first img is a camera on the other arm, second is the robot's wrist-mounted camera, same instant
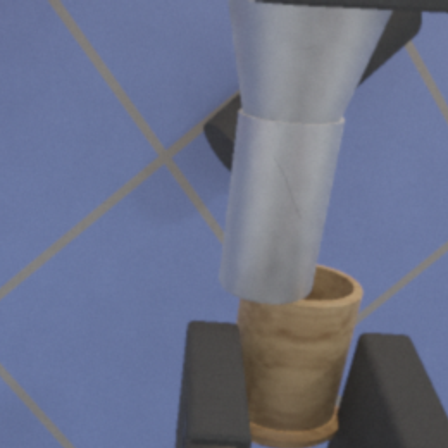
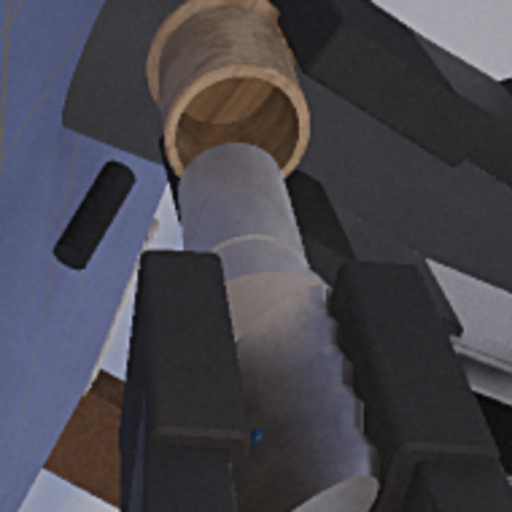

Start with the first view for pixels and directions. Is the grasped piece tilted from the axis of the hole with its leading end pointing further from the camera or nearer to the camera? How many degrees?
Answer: 0°
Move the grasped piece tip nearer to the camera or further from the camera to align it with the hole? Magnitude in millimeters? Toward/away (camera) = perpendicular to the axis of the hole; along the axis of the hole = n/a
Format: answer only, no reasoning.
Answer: further, 5.1 mm
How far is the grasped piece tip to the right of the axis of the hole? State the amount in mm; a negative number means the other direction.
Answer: -5.7
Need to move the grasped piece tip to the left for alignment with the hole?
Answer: no
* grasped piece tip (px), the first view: x=264, y=286
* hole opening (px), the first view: x=302, y=280
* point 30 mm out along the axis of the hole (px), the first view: x=341, y=73
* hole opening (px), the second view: x=236, y=135
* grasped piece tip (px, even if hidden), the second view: x=230, y=188
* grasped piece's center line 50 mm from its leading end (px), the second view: x=276, y=424
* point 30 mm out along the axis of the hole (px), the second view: x=263, y=253
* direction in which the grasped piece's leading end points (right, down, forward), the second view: [0.05, -0.63, 0.78]
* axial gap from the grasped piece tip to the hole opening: 0.1 mm
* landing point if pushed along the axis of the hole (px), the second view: x=229, y=188
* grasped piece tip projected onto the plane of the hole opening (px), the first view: x=264, y=287
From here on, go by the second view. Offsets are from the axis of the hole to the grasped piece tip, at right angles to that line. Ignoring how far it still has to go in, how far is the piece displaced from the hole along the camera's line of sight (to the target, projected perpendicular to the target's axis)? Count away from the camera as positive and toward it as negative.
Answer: +7.3 mm
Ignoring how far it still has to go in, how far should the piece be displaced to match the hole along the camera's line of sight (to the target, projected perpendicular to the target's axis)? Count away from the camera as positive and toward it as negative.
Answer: -7.3 mm
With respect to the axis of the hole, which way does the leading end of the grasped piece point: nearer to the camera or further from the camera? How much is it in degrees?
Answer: 0°
